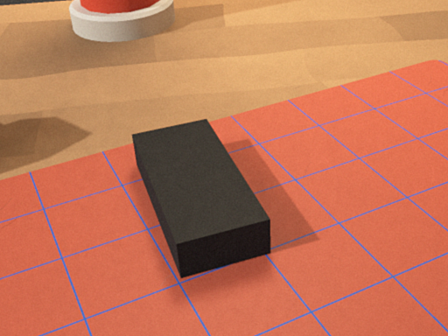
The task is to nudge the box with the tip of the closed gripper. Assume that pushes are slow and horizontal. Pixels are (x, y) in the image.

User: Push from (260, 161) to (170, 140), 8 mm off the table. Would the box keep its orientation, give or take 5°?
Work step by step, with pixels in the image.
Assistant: In the image, it goes mostly left.
The center of mass is at (195, 188).
The push's line passes above the center of mass.
Pushing left, above the center of mass, turns it counterclockwise.
Answer: No.
